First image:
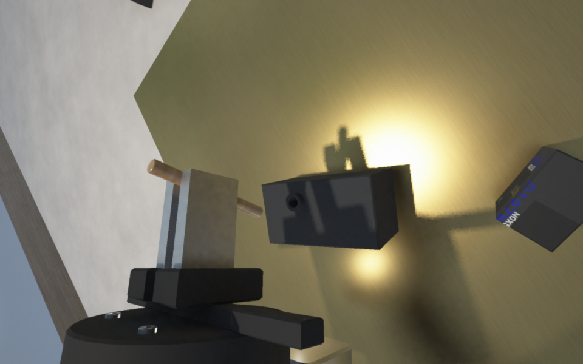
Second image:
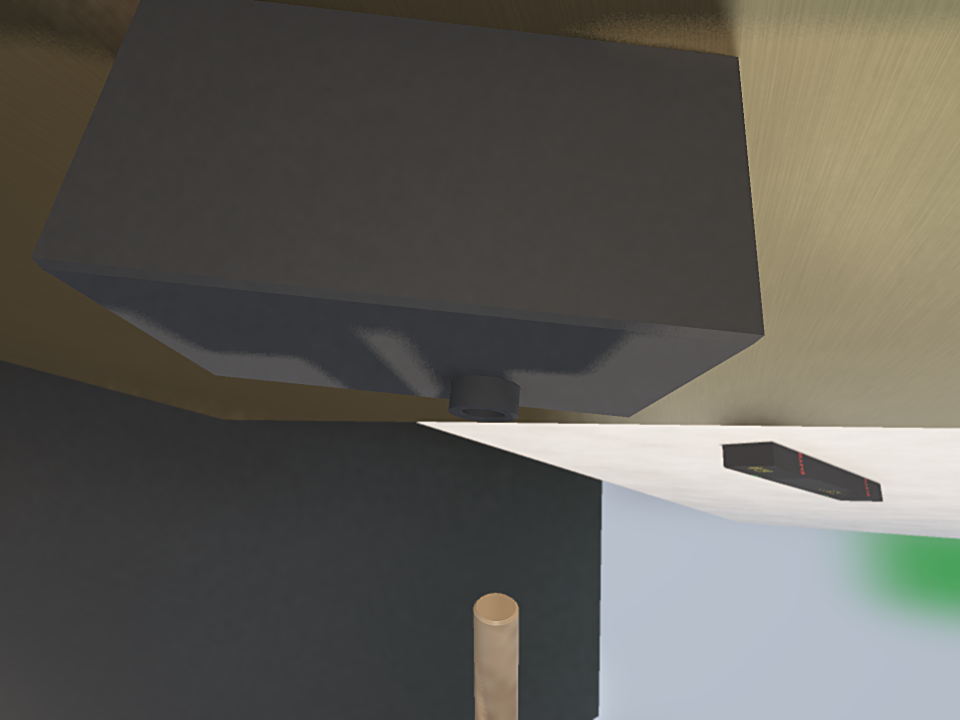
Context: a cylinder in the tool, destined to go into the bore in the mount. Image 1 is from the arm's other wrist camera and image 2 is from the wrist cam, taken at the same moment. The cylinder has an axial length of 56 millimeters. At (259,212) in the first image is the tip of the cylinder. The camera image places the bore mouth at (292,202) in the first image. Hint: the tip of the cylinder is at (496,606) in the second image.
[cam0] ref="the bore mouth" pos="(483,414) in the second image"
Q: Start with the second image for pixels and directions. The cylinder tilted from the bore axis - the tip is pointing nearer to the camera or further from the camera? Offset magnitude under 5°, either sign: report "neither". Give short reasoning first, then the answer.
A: If it were straight, the cylinder would be seen about 98° from end-on
It's seen about 129° from end-on
Its tail end leans 129 - 98 = 31° further from the camera, so its tip points nearer to the camera
Answer: nearer
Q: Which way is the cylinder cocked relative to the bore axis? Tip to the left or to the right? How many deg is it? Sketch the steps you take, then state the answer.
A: Tip at (496,606)
10 mm back along its center line: (496,672)
If it were straight, that would be at (489,697)
The difference has a component of 6.5 px to the right
At about 7.96 px/mm, that's 6.5 / 7.96 = 0.8 mm
Its tail end leans asin(0.8 / 10) = 5° that way, so its tip points to the left
Answer: left, 5°
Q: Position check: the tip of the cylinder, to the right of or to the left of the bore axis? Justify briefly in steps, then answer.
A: Tip at (496,606), bore at (483,414)
Gap along the axis ≈ 24.5 mm
Pushed straight in, it lands at (510,416)
Its miss has a component of 27.0 px to the right
Scale that way ≈ 7.02 px/mm
Offset = 27.0 / 7.02 = 3.8 mm
Answer: right
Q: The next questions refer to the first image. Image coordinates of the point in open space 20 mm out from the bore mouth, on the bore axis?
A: (270,209)
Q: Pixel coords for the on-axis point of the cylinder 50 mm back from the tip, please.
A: (166,172)
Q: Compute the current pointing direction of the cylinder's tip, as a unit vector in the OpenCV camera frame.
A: [0.64, 0.38, 0.67]
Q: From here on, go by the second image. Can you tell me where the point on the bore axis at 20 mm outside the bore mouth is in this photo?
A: (469,565)
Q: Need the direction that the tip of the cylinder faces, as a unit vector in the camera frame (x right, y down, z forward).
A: [-0.01, -0.98, -0.21]
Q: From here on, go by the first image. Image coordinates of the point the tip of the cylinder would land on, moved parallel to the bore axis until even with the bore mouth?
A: (287,203)
